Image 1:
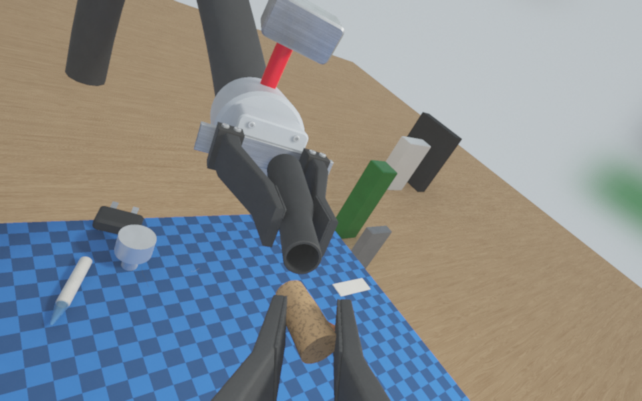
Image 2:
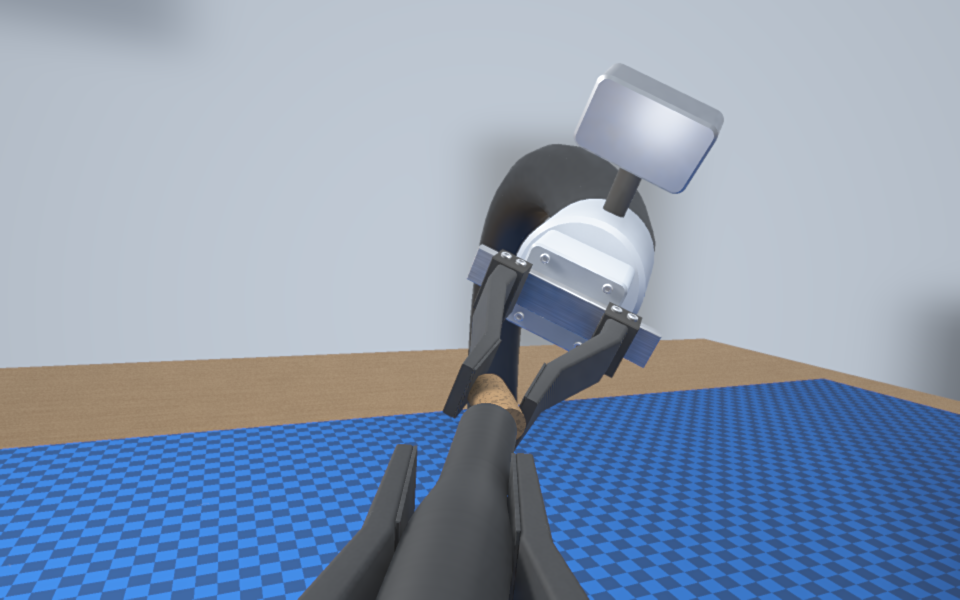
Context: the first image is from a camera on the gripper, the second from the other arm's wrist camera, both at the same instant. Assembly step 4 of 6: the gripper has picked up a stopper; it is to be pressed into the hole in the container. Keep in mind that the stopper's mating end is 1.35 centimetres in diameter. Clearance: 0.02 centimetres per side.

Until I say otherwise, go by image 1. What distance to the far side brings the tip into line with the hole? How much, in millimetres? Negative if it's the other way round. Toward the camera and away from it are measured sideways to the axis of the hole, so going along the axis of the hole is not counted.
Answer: -3.6
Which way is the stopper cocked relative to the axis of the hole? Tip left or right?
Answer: left
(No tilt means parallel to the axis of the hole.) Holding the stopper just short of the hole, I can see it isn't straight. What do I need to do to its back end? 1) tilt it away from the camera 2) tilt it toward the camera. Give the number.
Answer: 2
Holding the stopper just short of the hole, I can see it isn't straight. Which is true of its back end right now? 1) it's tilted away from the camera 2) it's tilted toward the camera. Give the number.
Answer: 1
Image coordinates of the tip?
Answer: (289,291)
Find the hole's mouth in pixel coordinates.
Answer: (302,258)
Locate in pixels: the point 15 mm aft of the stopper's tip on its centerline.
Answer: (305,321)
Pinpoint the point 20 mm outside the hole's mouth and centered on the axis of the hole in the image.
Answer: (308,287)
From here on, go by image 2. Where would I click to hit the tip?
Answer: (508,425)
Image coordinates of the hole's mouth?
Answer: (487,428)
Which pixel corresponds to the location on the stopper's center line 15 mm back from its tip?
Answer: (495,406)
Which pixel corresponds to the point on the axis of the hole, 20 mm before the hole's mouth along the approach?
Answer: (496,397)
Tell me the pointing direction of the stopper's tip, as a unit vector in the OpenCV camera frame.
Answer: [0.23, 0.22, -0.95]
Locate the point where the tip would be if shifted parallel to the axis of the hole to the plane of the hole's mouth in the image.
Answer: (503,452)
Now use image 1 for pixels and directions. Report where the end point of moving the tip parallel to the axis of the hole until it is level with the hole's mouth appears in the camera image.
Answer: (286,268)
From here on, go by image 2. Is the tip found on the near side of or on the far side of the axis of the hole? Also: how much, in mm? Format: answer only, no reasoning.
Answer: 6.1 mm to the far side
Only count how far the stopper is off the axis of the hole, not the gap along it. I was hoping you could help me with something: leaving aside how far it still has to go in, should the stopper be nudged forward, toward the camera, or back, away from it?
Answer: forward
